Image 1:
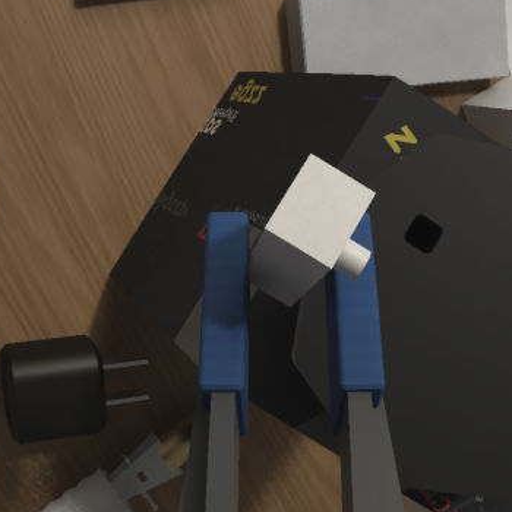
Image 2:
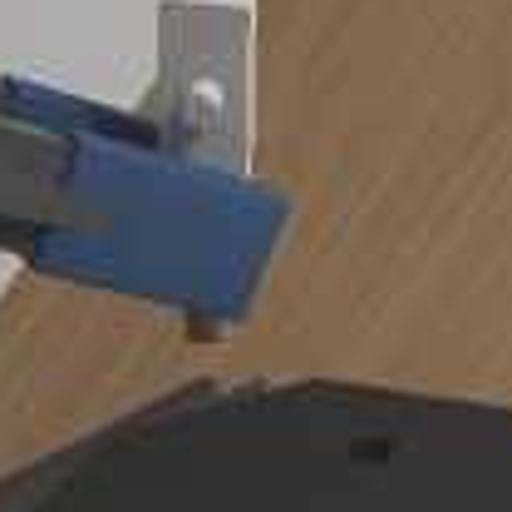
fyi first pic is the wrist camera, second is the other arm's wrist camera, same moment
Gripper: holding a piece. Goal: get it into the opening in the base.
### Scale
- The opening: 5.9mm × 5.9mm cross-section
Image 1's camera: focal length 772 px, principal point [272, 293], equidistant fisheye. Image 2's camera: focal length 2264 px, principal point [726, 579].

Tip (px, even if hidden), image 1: [275, 275]
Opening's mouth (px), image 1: [423, 234]
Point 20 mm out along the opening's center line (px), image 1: [446, 224]
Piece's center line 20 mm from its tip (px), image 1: [290, 254]
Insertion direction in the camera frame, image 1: [0.00, 0.01, 1.00]
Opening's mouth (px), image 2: [368, 449]
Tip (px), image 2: [204, 332]
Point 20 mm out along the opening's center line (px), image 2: [349, 313]
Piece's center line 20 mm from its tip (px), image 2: [205, 199]
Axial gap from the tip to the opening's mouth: 7 mm
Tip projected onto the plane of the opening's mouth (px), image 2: [213, 380]
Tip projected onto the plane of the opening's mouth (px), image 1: [275, 276]

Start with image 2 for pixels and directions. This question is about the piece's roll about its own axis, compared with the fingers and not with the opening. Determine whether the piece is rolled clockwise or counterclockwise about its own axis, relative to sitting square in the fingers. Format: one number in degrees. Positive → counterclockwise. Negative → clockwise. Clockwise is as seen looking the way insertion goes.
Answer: -31

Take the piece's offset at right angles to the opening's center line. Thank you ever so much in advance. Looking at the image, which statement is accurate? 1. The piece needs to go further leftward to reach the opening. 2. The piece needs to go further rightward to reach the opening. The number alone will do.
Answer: 2

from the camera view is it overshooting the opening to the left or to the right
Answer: to the left

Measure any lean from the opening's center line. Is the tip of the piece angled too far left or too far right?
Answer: Too far left

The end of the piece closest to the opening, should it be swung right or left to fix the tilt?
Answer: It should be swung right.

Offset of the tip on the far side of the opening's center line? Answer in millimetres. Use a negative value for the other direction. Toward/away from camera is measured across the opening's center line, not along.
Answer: +23

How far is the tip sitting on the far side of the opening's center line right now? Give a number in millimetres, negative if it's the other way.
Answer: +23

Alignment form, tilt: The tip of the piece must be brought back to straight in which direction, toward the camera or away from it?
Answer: The tip must be brought back 3° toward the camera.

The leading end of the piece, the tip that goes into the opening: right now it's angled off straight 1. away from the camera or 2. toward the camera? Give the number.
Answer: 1

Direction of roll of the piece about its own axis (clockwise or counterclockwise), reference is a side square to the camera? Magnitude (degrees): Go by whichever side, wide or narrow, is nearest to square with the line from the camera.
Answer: Unclear from this view: probably between 38° clockwise and 15° counterclockwise. A closer look or another angle would help.

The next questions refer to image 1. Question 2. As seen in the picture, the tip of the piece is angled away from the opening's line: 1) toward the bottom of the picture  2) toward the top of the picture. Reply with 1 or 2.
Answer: 1
